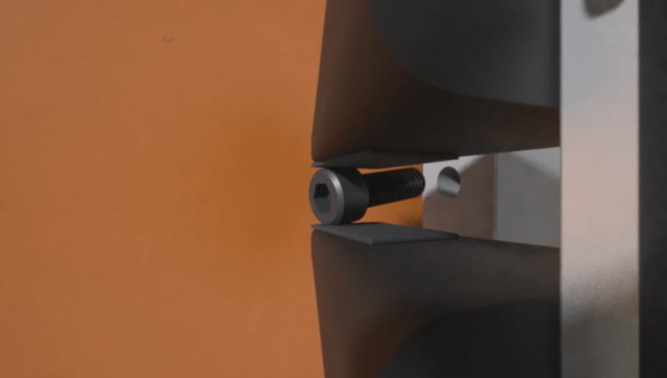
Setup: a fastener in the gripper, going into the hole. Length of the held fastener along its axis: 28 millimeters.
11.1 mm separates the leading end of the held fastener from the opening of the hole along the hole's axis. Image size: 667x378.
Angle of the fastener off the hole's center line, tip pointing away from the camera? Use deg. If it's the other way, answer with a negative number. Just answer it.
12
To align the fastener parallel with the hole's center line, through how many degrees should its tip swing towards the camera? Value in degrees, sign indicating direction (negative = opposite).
12
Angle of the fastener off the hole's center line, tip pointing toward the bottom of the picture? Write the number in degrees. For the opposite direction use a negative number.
-7
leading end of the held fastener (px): (414, 182)
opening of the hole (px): (448, 183)
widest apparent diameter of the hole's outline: 33 px
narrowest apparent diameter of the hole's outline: 23 px
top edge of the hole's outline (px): (448, 166)
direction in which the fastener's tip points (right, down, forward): [0.80, -0.14, 0.58]
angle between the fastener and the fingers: 77°
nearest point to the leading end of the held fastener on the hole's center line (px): (414, 182)
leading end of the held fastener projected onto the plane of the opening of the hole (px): (448, 182)
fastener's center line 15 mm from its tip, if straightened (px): (361, 181)
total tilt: 14°
